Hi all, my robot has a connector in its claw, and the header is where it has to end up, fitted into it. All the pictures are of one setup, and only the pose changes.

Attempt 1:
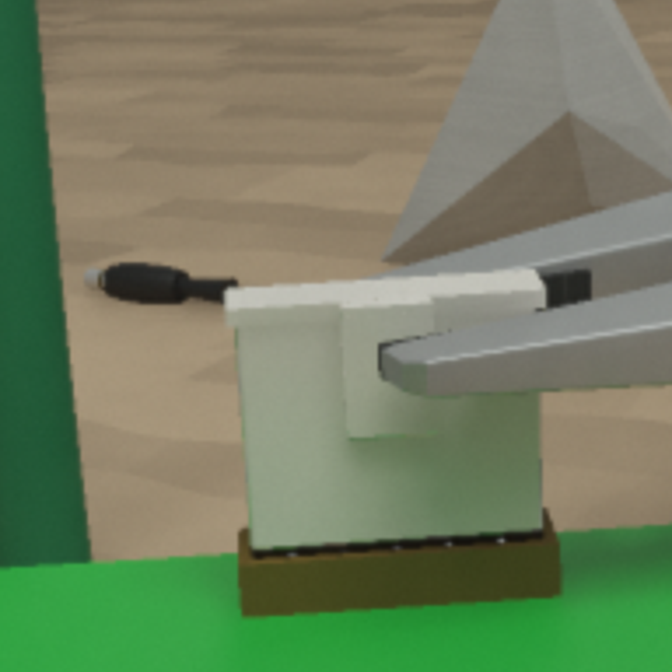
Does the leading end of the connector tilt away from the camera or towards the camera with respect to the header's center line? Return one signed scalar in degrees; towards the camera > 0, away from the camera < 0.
0
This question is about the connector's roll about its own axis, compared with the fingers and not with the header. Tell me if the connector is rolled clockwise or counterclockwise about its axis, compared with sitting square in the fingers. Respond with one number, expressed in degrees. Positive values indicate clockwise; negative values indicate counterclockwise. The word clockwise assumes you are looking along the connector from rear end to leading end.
19
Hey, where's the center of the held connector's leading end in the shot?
[395, 527]
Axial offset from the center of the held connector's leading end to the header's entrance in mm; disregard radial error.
1 mm

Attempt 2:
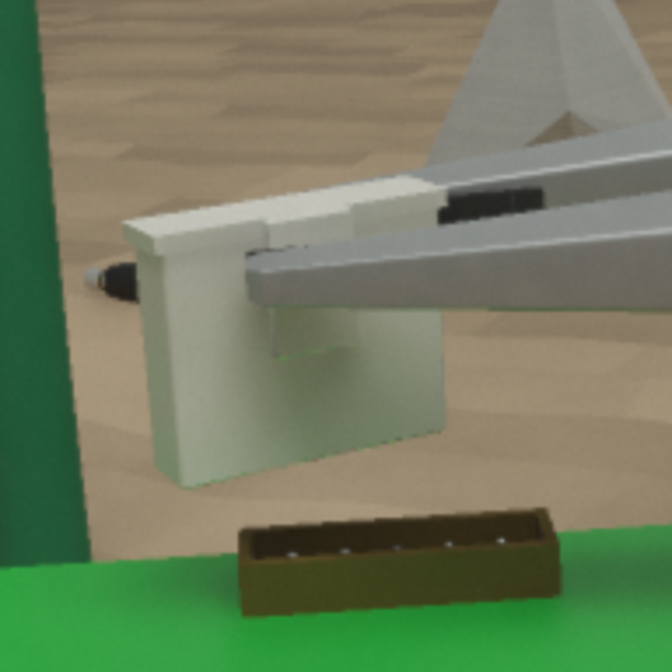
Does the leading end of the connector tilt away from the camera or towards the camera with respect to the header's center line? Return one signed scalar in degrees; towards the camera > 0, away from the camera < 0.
0
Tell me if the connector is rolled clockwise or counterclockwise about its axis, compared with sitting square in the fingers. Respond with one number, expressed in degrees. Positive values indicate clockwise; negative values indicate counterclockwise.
-25
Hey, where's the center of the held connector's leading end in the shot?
[303, 449]
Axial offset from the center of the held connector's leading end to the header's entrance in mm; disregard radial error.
11 mm

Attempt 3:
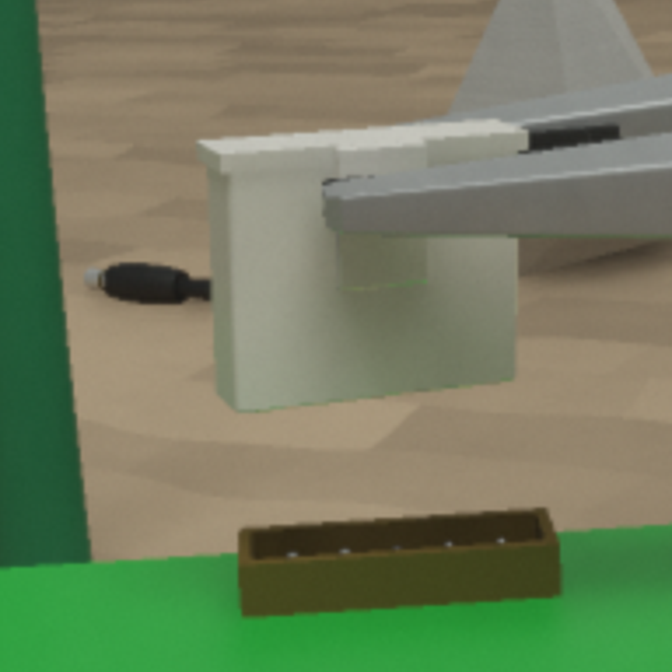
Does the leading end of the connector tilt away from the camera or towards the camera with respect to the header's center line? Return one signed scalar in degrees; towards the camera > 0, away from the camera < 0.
1
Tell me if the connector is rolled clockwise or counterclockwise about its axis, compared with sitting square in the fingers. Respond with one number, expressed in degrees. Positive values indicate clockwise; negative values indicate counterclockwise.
-18
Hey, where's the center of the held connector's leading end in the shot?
[367, 387]
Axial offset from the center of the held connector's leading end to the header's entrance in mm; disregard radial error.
18 mm

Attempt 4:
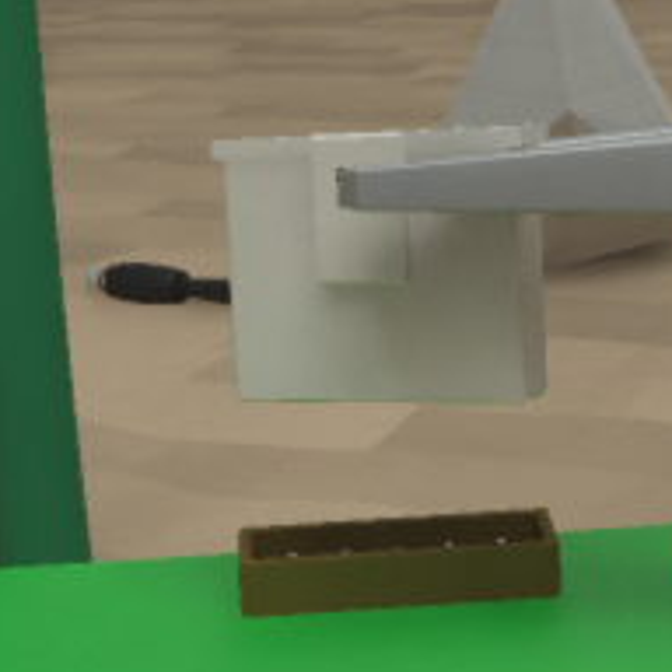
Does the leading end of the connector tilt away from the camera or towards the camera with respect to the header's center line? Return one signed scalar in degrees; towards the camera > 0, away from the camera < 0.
10
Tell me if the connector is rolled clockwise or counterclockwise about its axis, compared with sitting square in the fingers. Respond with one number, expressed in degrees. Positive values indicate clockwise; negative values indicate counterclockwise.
26
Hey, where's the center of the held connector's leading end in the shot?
[389, 397]
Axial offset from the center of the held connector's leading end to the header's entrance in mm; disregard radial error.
19 mm

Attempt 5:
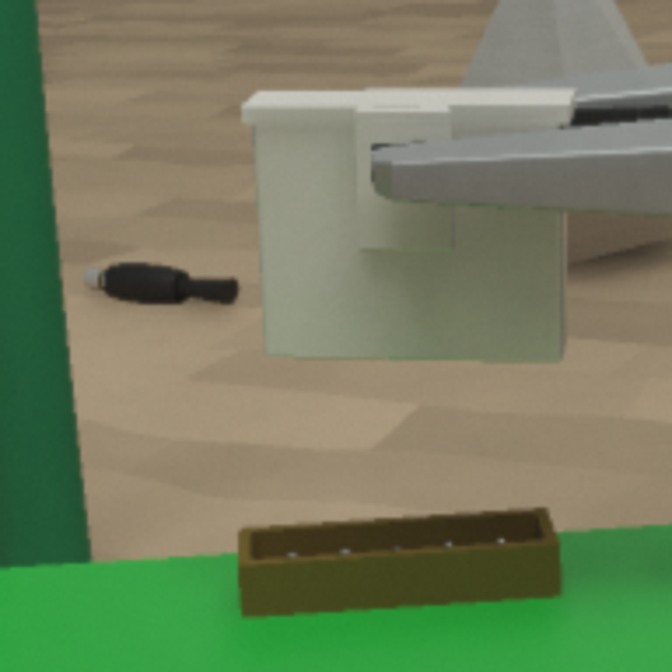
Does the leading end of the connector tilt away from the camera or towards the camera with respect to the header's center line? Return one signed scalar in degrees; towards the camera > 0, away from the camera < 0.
-2
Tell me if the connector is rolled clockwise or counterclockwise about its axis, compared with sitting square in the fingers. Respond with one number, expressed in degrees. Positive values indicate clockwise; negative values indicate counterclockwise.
12
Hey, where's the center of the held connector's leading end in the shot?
[416, 348]
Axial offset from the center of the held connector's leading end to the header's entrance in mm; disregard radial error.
22 mm

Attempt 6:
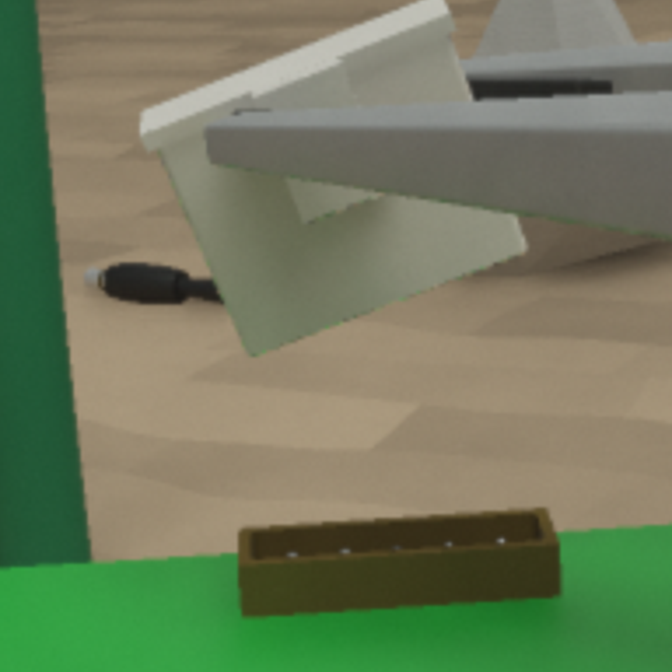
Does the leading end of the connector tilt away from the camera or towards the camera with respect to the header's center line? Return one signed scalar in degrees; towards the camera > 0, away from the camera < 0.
-8
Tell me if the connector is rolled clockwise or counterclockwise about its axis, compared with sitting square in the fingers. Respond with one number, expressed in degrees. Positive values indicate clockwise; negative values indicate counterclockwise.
-28
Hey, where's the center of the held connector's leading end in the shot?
[384, 292]
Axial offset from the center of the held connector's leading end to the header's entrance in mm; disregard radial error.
28 mm

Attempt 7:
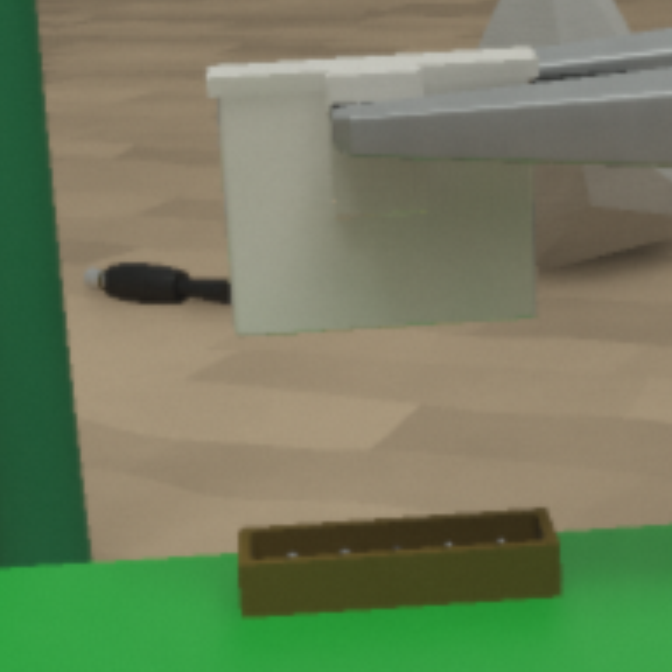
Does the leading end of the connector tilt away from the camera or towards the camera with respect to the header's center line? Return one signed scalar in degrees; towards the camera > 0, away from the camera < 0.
0
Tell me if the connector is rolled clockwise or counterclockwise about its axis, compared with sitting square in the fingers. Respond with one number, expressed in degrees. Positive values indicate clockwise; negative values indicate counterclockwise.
0
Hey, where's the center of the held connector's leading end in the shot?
[384, 318]
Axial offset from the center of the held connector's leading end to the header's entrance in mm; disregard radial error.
26 mm

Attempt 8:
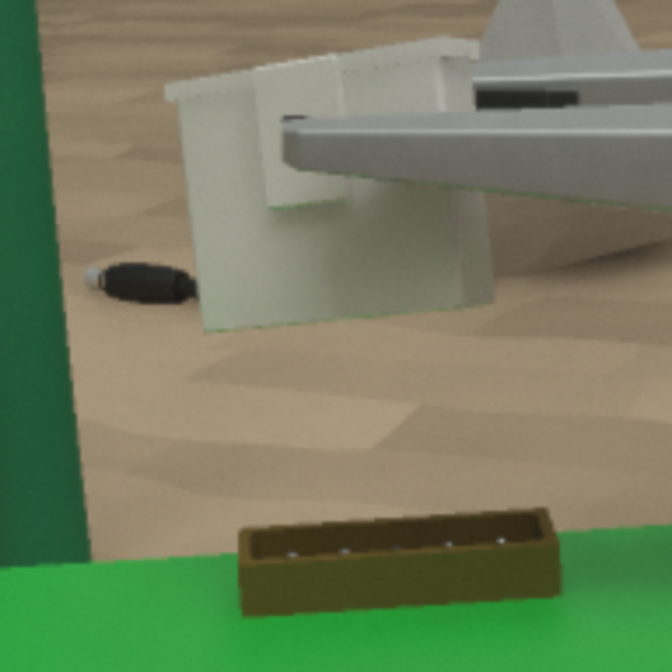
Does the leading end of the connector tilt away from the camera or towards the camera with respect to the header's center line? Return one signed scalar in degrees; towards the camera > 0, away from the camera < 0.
14
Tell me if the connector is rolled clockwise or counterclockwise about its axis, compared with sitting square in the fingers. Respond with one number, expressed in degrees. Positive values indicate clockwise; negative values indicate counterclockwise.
29
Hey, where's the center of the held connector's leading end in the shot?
[346, 318]
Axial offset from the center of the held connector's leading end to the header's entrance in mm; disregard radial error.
26 mm
